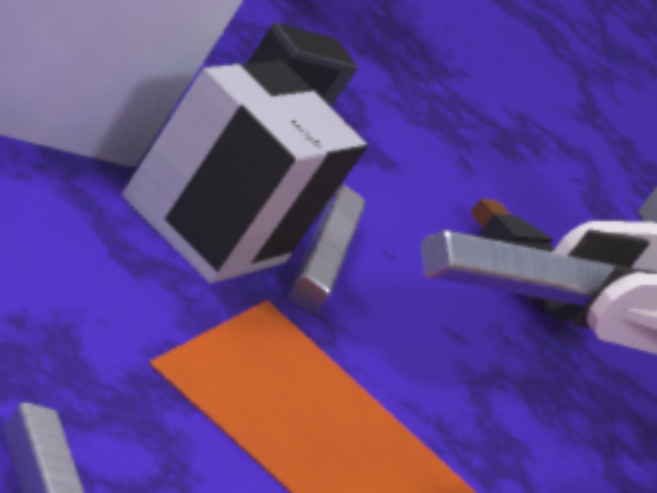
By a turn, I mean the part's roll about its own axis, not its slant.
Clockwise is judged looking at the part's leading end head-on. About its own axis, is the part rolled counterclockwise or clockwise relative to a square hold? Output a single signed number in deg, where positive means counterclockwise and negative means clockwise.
-31

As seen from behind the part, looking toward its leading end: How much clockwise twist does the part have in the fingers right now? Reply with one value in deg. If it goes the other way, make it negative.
-31

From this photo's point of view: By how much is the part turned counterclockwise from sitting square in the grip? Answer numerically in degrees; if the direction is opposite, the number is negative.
-31
